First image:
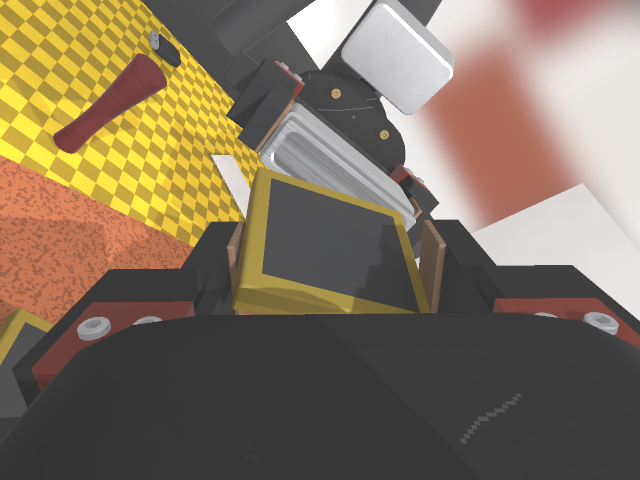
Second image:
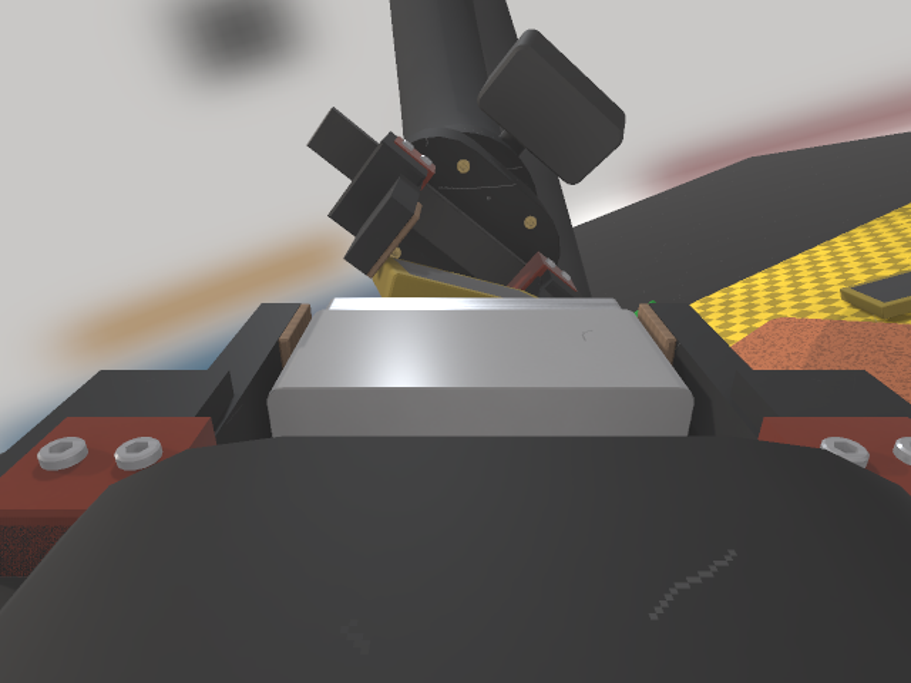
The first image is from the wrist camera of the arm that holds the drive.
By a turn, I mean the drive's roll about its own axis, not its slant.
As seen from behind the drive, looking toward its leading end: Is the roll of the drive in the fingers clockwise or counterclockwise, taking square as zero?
clockwise
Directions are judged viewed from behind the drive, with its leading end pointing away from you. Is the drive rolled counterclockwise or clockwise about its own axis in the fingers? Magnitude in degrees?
clockwise, 23°
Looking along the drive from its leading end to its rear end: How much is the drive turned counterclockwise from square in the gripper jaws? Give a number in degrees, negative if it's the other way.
+23
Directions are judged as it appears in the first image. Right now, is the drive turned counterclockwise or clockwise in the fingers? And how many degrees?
clockwise, 23°
